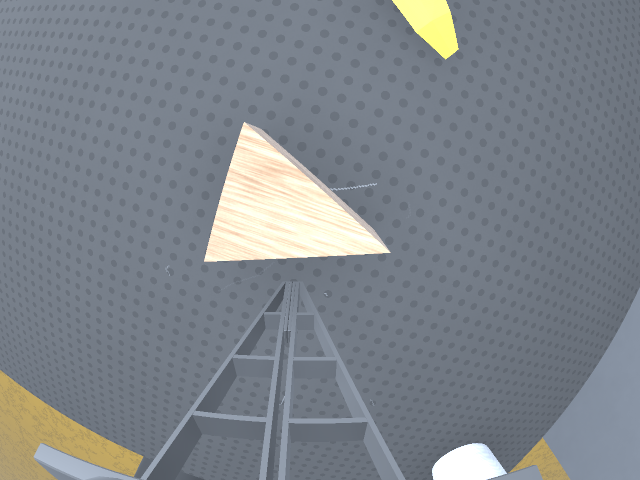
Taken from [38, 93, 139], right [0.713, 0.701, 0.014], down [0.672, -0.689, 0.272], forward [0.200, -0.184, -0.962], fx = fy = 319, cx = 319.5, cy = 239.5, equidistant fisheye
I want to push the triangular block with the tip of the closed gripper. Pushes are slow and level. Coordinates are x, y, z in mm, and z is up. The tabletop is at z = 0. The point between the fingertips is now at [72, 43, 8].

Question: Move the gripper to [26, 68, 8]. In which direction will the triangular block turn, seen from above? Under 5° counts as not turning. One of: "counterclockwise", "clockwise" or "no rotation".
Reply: clockwise

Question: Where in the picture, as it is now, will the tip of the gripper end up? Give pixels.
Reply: [254, 176]

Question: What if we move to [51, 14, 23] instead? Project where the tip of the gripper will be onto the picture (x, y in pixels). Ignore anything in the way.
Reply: [209, 314]
